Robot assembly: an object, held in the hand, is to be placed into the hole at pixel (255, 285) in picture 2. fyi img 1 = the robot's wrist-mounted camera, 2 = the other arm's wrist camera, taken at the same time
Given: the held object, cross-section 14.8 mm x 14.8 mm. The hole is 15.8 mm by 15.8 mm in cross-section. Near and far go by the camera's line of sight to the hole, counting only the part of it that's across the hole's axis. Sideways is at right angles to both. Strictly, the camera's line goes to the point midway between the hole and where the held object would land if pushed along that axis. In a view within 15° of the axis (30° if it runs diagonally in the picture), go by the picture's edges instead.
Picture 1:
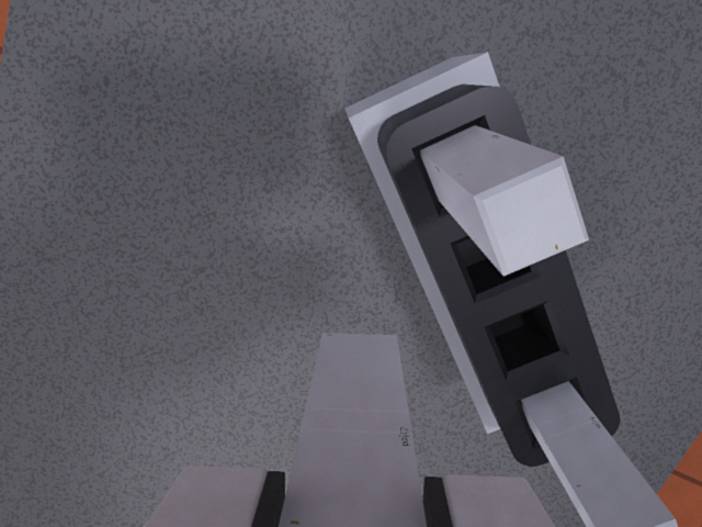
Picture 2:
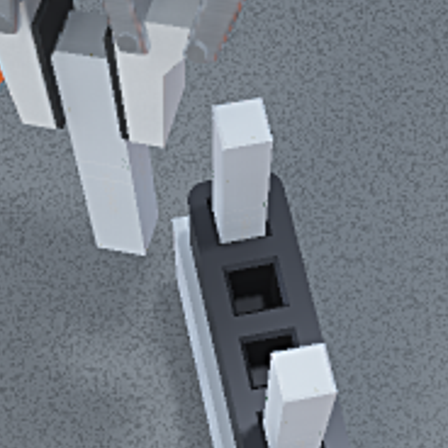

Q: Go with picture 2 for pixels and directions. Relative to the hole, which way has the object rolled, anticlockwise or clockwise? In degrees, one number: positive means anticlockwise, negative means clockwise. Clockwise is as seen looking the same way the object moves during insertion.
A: -25.6
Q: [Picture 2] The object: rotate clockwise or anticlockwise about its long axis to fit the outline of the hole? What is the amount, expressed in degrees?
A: Anticlockwise, 25.6 degrees
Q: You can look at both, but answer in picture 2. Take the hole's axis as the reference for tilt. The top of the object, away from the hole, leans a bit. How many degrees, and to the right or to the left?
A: 1.8° to the left
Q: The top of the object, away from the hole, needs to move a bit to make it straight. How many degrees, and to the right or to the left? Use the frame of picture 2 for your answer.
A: 1.8° to the right
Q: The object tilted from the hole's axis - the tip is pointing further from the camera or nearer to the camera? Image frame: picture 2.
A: Nearer
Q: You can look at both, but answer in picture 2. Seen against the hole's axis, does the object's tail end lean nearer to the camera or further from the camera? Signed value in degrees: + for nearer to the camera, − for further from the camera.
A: -7.2
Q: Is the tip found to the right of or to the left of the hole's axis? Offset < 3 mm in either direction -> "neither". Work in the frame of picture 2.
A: Left
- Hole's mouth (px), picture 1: (496, 260)
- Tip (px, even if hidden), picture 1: (358, 366)
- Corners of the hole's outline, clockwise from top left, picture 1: (457, 246), (515, 221), (534, 273), (478, 296)
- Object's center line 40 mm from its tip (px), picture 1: (354, 494)
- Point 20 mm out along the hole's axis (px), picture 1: (522, 289)
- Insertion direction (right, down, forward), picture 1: [-0.04, -0.34, 0.94]
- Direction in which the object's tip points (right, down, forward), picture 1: [0.03, -0.23, 0.97]
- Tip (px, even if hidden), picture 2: (128, 233)
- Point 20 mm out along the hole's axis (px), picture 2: (258, 254)
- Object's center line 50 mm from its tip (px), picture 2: (103, 104)
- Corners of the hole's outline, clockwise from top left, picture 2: (227, 269), (273, 260), (284, 302), (237, 311)
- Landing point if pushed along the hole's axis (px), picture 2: (138, 290)
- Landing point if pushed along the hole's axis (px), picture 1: (352, 297)
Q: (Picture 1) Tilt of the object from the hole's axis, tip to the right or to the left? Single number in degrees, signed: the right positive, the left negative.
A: 0.5
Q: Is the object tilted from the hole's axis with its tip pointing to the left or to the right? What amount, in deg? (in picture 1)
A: Right, 0.5 degrees
